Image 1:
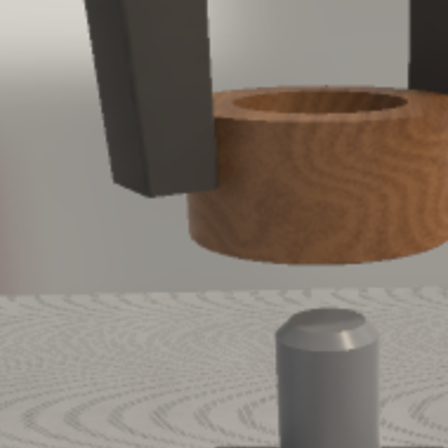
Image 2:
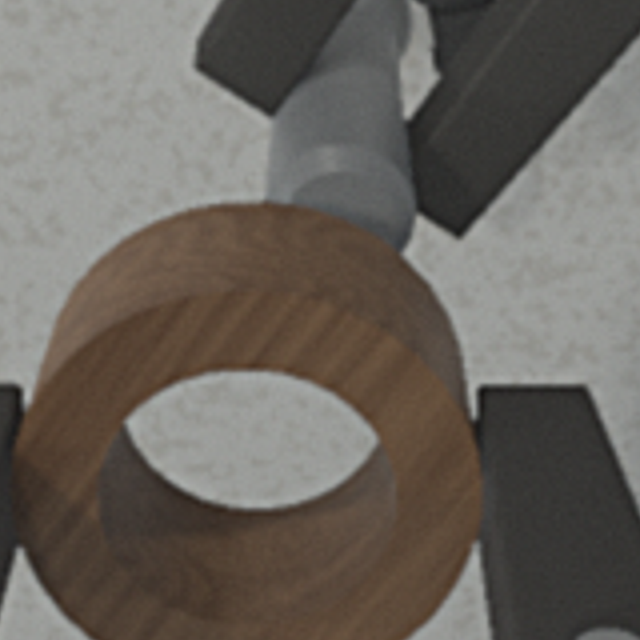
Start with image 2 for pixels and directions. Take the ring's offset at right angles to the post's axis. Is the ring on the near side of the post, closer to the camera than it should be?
No

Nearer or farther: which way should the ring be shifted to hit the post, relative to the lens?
Nearer

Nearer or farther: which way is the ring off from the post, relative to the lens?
Farther

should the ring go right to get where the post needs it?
yes

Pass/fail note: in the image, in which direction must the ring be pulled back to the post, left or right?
Right
